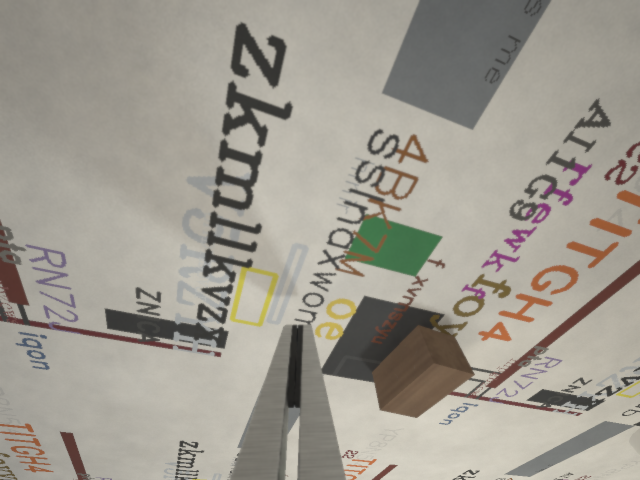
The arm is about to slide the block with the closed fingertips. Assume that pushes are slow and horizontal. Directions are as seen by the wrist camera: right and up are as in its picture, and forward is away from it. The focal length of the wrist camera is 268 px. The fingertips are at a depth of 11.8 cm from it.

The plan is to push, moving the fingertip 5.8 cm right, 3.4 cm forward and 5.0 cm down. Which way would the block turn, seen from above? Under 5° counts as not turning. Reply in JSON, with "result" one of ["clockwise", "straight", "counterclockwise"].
{"result": "counterclockwise"}
